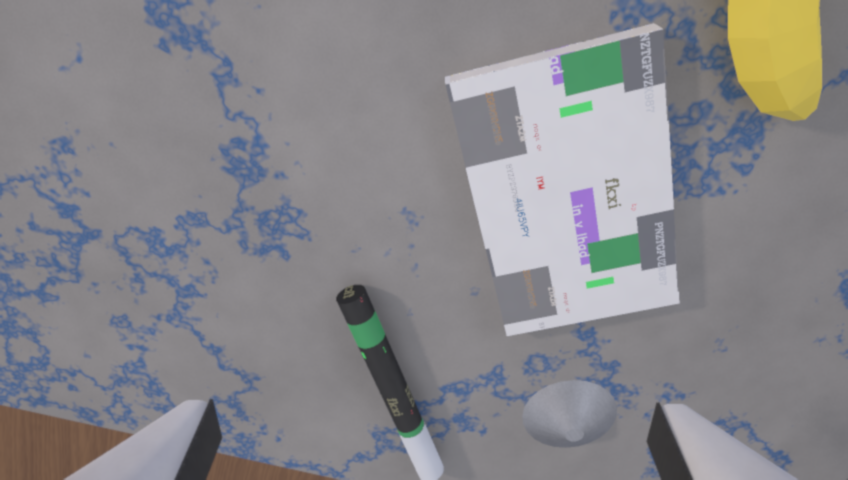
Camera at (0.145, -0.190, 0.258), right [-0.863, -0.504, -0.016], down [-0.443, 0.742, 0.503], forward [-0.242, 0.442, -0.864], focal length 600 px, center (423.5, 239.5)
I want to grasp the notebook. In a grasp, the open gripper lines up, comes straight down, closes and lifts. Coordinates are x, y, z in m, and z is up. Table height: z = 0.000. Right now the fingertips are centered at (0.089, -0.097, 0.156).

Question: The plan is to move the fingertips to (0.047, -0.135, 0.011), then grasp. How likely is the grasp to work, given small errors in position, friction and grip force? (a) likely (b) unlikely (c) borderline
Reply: c
